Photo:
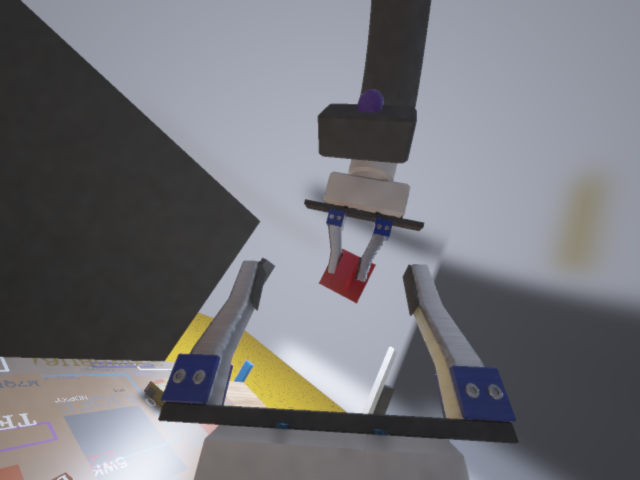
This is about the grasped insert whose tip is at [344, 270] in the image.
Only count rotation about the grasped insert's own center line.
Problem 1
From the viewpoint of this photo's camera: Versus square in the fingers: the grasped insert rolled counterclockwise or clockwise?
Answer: Clockwise

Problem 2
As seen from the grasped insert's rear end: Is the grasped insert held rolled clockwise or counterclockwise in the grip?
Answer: Counterclockwise

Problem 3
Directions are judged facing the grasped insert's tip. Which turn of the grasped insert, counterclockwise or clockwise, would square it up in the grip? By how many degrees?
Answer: Counterclockwise, 13°
